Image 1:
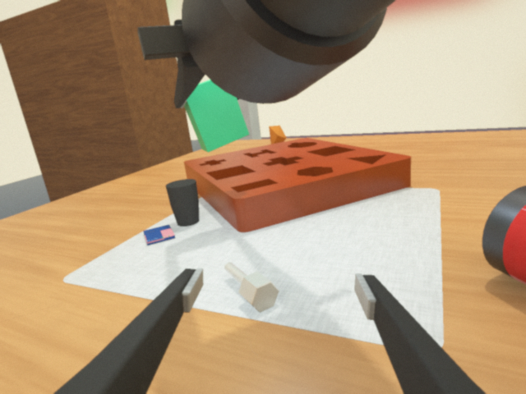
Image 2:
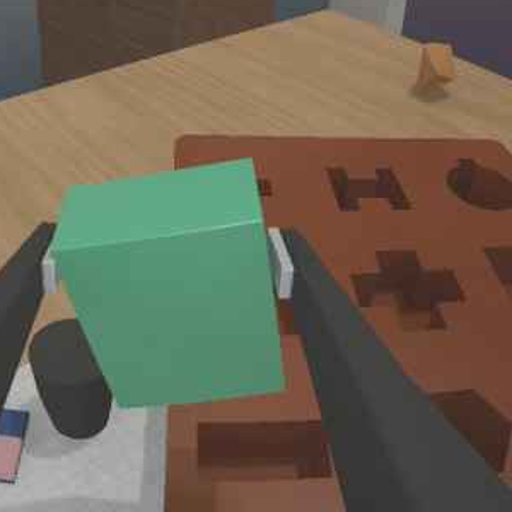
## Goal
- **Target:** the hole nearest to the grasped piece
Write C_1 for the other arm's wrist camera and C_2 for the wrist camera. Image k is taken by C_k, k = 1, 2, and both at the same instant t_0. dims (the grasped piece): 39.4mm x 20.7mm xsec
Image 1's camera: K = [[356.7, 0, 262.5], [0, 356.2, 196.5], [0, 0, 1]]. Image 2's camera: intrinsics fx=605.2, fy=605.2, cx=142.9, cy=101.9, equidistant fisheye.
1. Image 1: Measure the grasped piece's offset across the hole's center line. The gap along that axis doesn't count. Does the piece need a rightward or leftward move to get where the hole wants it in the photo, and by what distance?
Rightward, 20 mm
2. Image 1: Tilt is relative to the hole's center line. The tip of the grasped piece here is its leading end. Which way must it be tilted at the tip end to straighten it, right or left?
left
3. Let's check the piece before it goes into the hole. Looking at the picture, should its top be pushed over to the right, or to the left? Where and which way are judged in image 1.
Right
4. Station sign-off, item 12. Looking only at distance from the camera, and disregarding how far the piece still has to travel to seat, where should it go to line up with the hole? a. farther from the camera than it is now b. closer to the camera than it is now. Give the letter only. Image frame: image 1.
a
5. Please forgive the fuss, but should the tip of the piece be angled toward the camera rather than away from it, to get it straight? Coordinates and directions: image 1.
Yes
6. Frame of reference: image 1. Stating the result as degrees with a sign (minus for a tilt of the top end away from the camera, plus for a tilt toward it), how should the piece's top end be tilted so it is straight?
-4°
